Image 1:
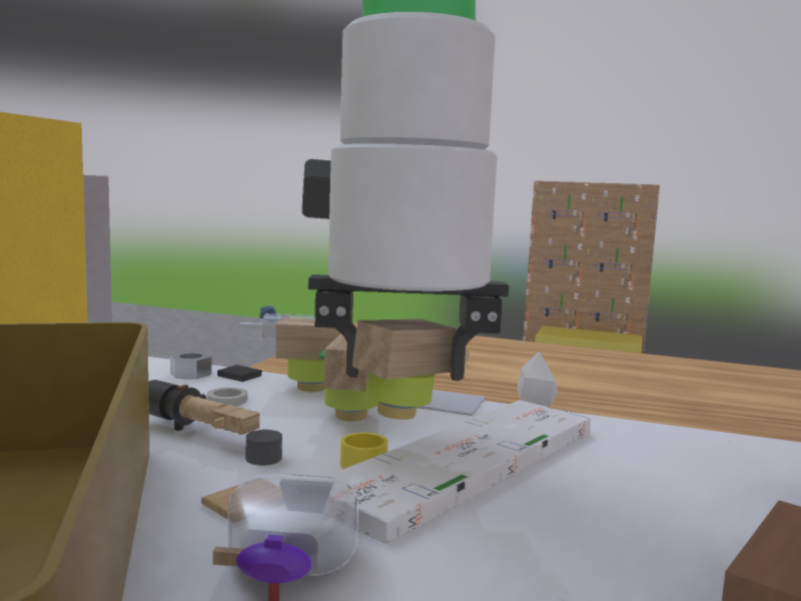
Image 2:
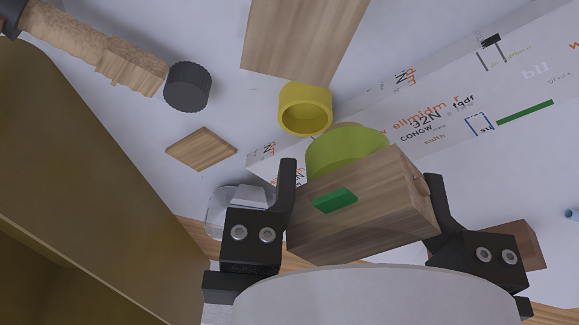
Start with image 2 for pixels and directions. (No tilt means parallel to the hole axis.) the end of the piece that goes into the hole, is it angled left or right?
left
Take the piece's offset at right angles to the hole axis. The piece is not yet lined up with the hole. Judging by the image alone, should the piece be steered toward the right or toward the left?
Toward the left
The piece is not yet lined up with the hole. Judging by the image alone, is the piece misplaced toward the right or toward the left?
Toward the right
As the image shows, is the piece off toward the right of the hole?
Yes
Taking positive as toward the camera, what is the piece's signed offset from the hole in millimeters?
+2.6 mm
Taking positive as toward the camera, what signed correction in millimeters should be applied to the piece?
-2.6 mm
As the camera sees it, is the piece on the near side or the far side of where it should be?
the near side
